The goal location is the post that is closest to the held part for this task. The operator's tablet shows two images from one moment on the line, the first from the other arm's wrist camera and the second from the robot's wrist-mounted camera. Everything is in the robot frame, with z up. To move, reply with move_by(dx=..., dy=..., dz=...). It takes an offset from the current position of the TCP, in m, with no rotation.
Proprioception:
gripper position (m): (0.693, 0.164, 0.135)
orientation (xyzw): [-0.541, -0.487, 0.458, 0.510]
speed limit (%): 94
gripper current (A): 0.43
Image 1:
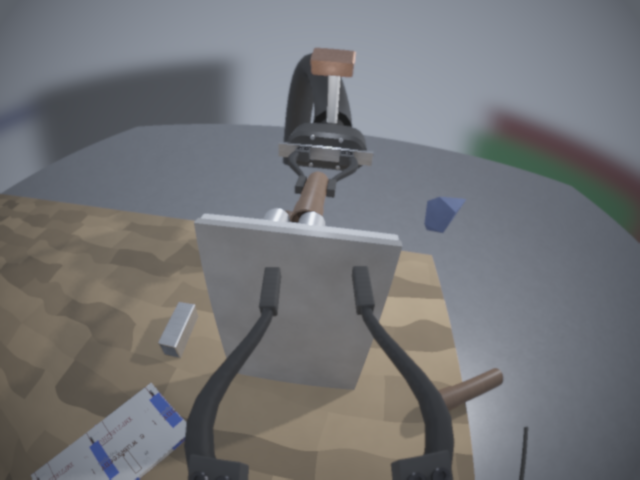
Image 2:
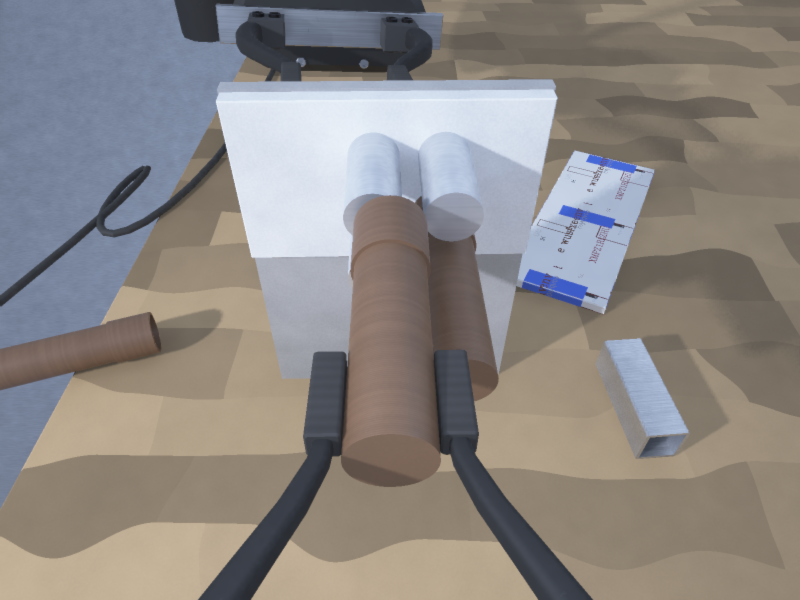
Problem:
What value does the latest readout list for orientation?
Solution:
[-0.541, -0.487, 0.458, 0.510]
